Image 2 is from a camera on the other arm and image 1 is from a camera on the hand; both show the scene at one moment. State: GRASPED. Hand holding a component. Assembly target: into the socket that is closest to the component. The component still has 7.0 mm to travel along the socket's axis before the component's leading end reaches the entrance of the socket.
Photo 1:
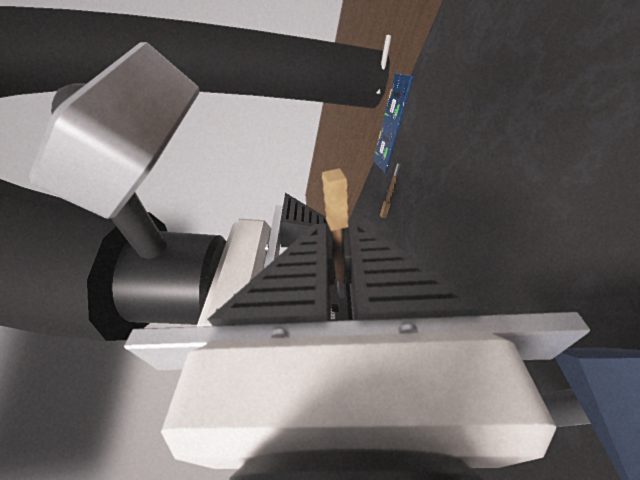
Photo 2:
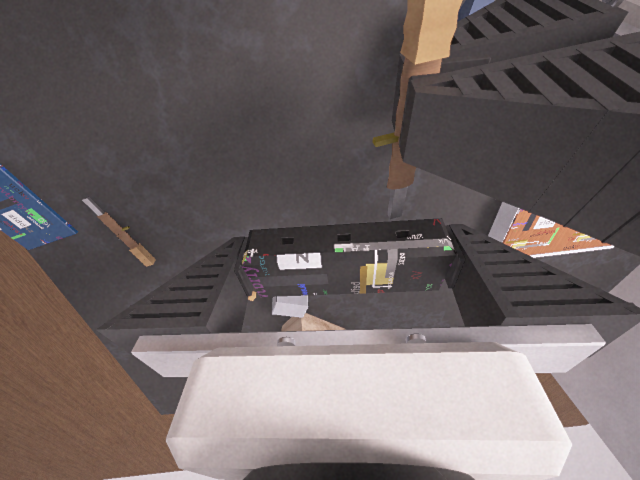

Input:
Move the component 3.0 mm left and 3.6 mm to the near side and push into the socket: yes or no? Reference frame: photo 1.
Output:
No. Swing the component's tail end 3° right, pivoting on its tip. Twist it 15° clockwise, as seen from its tail end. Then make that move, and push it straight in.
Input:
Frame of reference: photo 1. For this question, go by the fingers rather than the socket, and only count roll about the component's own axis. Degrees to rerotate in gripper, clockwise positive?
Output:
+15°
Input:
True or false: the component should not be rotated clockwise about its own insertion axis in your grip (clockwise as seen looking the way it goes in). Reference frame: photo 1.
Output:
False
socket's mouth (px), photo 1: (335, 307)
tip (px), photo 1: (341, 294)
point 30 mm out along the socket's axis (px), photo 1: (335, 272)
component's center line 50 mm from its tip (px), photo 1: (336, 223)
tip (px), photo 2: (394, 215)
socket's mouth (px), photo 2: (403, 234)
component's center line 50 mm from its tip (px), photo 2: (423, 58)
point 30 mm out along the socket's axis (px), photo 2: (417, 166)
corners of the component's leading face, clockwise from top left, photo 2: (387, 214), (398, 211), (401, 216), (390, 219)
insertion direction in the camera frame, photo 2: [0.10, 0.62, 0.78]
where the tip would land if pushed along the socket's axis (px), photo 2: (392, 228)
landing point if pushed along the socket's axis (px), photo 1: (341, 301)
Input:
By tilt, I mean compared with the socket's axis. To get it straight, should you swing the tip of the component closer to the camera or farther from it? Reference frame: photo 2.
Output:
closer
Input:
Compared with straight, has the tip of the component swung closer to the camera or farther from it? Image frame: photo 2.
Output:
farther
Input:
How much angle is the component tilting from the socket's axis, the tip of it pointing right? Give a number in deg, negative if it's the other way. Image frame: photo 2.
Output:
-1
